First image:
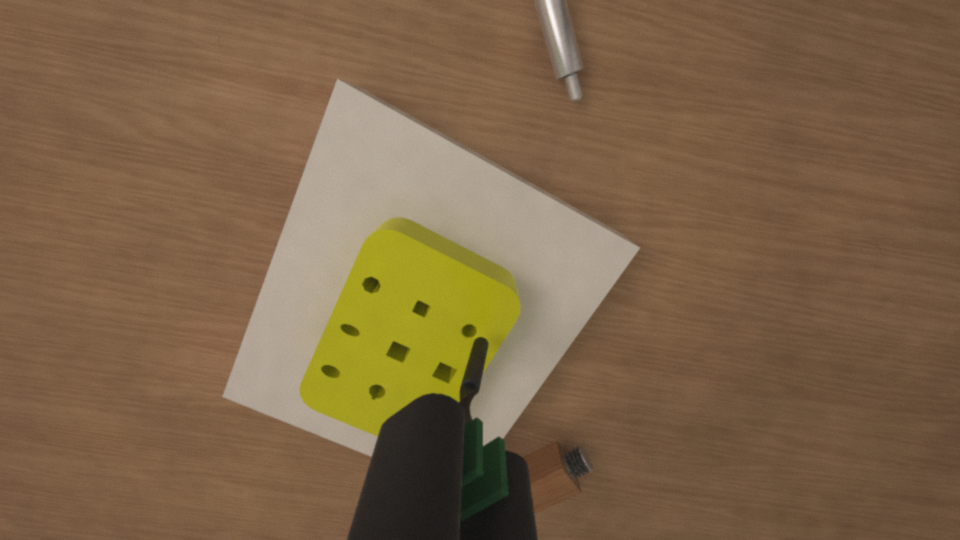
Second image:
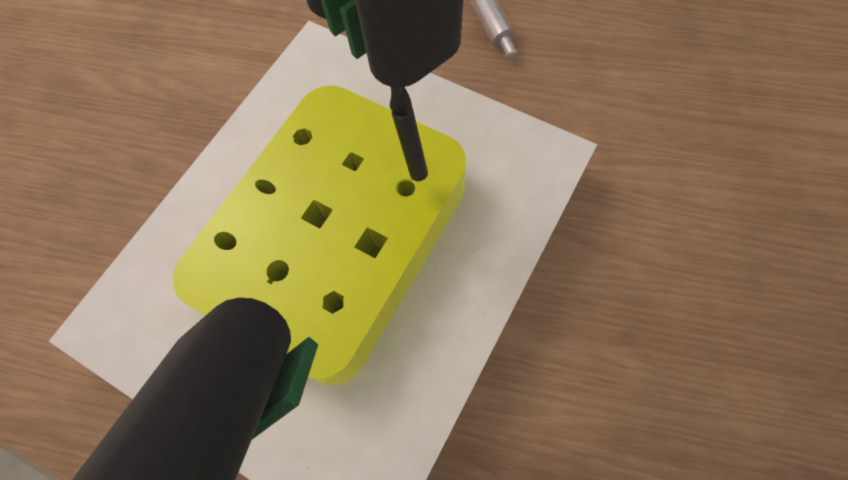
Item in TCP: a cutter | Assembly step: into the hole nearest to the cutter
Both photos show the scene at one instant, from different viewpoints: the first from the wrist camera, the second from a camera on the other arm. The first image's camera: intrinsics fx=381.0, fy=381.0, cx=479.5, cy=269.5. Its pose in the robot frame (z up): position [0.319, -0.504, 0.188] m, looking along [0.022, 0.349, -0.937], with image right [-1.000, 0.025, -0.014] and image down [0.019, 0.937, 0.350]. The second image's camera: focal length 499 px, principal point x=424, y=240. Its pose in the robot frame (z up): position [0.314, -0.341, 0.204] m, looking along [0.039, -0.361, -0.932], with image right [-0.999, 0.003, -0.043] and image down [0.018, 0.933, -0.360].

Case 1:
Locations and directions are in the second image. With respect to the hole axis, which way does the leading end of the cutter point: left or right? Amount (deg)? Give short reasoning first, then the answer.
Leading end at x=419, y=174
30 mm back along its center line: x=403, y=115
If it were straight, that would be at x=413, y=123
The difference has a component of 9.1 px left
At about 3.53 px/mm, that's 9.1 / 3.53 = 2.6 mm
Its tail end leans asin(2.6 / 30) = 5° that way, so its leading end points right
=> Right, 5 degrees
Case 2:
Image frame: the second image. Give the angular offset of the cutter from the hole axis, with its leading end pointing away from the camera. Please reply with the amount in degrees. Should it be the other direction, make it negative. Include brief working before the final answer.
Leading end at x=419, y=174
30 mm back along its center line: x=403, y=115
If it were straight, that would be at x=413, y=123
The difference has a component of 9.3 px away from the camera
At about 2.98 px/mm, that's 9.3 / 2.98 = 3.1 mm
Its tail end leans asin(3.1 / 30) = 6° that way, so its leading end points towards the camera
=> -6
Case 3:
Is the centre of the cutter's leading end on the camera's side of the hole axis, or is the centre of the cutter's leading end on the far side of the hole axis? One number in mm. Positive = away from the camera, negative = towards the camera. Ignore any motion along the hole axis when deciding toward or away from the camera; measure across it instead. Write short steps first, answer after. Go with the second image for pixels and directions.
The second image: leading end at x=419, y=174, hole at x=406, y=187
The first image: leading end at x=481, y=343, hole at x=469, y=331
Let g be the gap along the axis, d the offset away from the second image's camera, and s the offset to the right in the second image
s ≈ 5.1 mm
In the second image it looks 3.6 mm out along the axis: 0.46 g + 0.89 d - 0.03 s = 3.6
In the first image it looks 4.2 mm out along the axis: 0.5 g - 0.84 d - 0.2 s = 4.2
Solving: g = 9.4 mm, d = -0.6 mm
=> -0.6
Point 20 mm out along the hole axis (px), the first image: x=467, y=358
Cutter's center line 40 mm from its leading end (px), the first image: x=466, y=402
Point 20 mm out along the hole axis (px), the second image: x=401, y=158
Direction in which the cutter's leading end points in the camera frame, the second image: [0.14, 0.44, 0.89]
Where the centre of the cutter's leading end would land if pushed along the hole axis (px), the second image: x=420, y=187
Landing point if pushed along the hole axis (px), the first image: x=481, y=331
